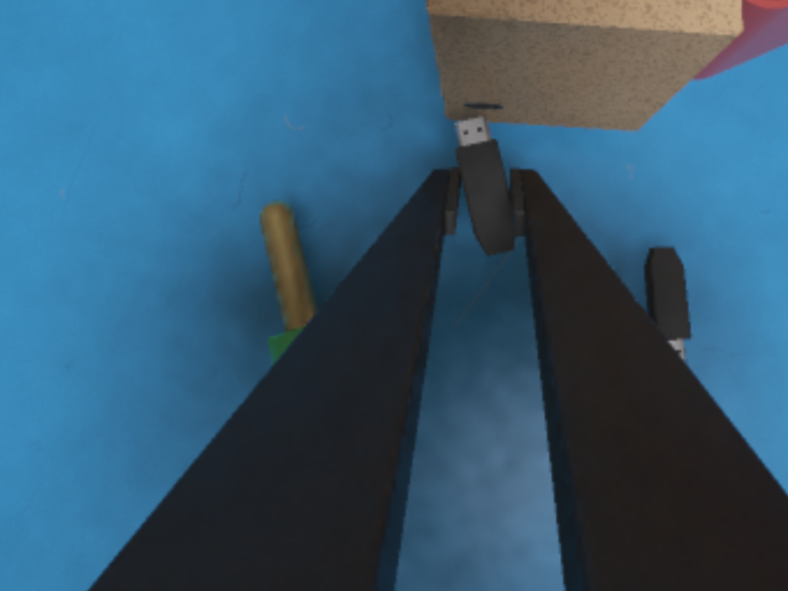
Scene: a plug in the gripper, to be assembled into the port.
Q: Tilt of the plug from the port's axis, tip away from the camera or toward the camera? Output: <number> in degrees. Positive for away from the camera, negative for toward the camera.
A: -1

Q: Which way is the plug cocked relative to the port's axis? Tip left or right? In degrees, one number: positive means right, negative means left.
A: -16

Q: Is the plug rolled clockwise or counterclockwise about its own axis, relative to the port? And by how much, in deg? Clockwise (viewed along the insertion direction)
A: Unclear from this view: probably between 5° clockwise and 28° counterclockwise. A closer look or another angle would help.

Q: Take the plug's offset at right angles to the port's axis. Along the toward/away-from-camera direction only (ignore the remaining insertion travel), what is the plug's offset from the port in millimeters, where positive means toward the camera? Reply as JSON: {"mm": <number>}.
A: {"mm": 11.7}

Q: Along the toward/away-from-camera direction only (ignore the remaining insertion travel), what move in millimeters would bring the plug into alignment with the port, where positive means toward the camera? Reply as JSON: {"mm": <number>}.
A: {"mm": -11.7}

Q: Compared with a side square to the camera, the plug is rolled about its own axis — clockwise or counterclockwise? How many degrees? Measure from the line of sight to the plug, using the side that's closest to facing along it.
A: Unclear from this view: probably between 12° clockwise and 21° counterclockwise. I'd look again from closer, or from another side.

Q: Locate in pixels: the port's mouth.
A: (483, 106)

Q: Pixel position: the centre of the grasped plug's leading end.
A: (470, 119)

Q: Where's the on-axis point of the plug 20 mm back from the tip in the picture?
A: (487, 196)

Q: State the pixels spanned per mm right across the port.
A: 3.6

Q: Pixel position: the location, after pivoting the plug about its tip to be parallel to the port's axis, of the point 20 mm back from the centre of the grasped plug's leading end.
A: (464, 198)

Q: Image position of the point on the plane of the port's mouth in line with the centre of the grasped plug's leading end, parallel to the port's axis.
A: (471, 92)

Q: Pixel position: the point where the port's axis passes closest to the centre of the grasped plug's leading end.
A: (481, 132)

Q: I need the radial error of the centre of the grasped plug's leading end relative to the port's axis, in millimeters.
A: 12.1 mm
